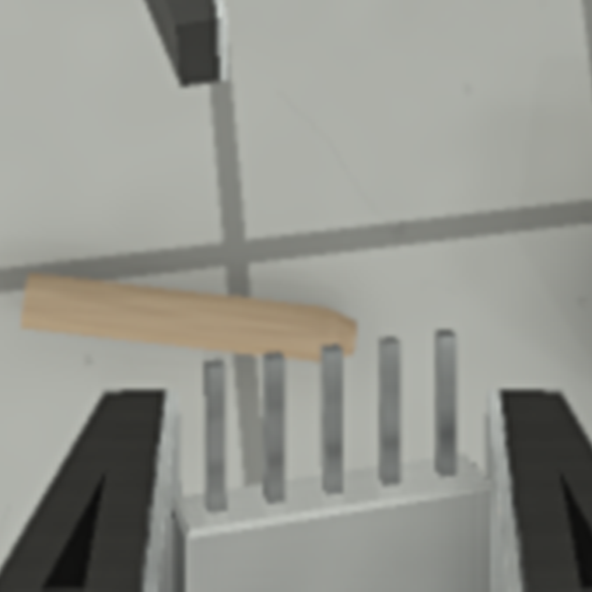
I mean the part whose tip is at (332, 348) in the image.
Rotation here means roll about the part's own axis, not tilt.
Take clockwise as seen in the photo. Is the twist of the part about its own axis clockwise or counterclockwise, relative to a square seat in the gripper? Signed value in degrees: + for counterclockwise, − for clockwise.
17
